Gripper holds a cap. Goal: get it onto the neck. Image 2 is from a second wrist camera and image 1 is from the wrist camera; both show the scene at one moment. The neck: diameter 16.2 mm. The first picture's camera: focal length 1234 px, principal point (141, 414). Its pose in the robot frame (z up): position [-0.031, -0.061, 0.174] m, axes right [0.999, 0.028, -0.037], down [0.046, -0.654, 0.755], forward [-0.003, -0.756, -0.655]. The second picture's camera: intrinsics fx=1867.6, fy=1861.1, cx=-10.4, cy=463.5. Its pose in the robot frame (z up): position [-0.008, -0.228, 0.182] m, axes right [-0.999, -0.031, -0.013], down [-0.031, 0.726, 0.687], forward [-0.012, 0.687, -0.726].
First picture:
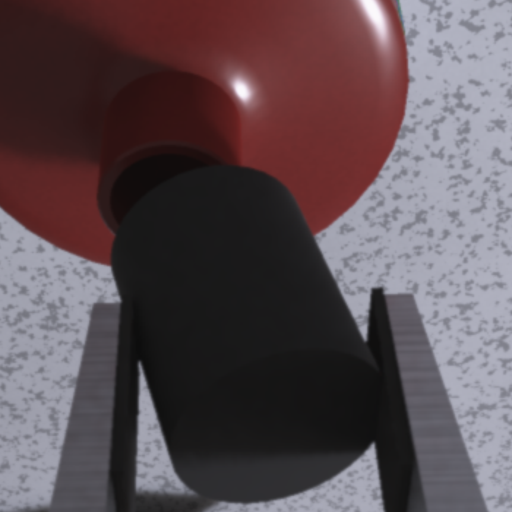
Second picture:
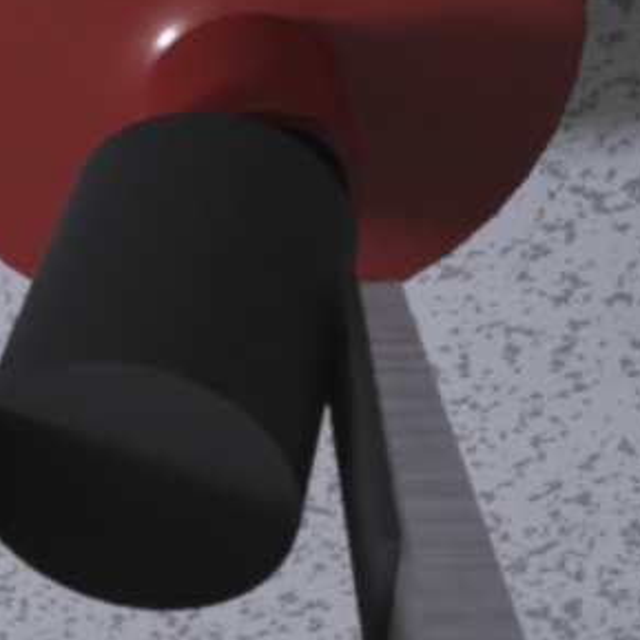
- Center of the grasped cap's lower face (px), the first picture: (206, 244)
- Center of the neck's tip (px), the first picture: (169, 202)
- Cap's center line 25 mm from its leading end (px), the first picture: (273, 413)
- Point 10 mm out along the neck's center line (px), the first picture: (167, 264)
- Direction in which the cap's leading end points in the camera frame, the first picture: [-0.22, -0.73, 0.65]
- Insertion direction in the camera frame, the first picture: [0.04, -0.75, 0.66]
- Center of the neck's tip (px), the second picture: (258, 199)
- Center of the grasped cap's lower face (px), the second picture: (210, 234)
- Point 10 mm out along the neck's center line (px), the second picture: (271, 281)
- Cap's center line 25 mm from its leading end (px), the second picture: (136, 469)
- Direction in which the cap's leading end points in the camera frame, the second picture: [0.27, -0.67, 0.69]
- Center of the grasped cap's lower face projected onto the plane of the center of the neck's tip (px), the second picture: (205, 188)
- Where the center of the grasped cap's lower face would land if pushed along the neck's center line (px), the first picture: (206, 210)

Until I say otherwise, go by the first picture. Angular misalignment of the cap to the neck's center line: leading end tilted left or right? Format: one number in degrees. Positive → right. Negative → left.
-14.7

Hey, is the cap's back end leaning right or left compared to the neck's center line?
Right

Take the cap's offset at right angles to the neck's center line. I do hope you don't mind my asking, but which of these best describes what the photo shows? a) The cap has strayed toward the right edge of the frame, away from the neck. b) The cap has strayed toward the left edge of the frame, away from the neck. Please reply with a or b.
a

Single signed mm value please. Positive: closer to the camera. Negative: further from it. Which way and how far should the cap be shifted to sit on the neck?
1.0

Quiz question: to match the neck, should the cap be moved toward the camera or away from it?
Toward it
